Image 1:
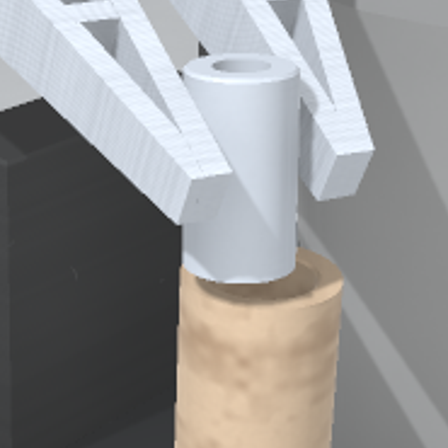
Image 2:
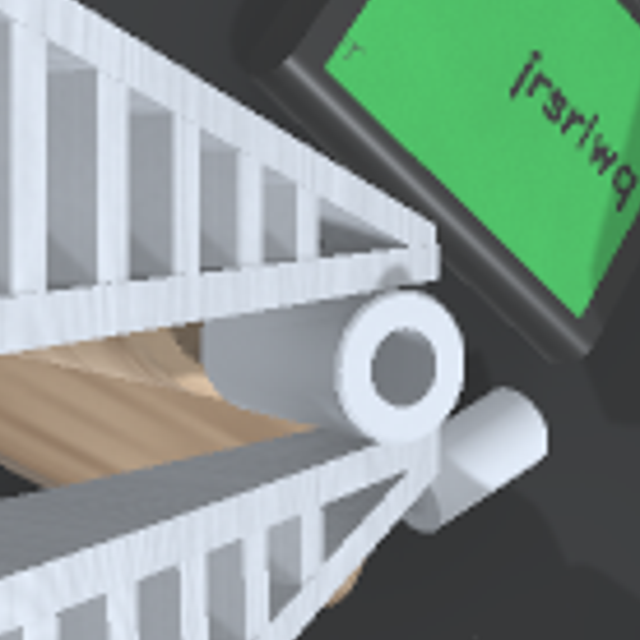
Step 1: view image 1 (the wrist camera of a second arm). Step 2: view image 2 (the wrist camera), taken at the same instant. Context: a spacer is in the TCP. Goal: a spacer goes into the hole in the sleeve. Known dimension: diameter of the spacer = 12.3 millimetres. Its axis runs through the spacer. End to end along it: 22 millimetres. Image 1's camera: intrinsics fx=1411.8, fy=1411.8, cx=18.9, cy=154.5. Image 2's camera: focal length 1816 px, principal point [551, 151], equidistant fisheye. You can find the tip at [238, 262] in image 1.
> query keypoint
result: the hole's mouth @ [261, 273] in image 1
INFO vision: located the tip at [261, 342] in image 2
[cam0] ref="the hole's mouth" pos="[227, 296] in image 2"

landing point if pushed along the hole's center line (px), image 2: [244, 340]
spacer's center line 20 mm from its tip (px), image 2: [388, 365]
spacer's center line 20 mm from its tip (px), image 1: [241, 86]
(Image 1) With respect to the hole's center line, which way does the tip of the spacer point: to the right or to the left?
right
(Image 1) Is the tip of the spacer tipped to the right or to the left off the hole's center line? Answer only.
right
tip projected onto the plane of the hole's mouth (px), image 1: [237, 285]
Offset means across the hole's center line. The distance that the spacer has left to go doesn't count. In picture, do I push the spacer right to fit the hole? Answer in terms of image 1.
Yes
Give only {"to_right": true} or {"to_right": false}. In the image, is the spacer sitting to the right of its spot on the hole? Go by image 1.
{"to_right": false}
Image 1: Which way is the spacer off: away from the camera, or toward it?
toward
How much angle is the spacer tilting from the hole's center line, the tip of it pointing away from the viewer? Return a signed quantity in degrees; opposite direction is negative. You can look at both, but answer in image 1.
-3
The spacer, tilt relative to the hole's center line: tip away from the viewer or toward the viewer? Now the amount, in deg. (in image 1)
toward, 3°
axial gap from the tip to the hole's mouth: 2.8 mm
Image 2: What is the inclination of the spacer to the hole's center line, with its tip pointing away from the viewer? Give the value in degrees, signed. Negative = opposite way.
4
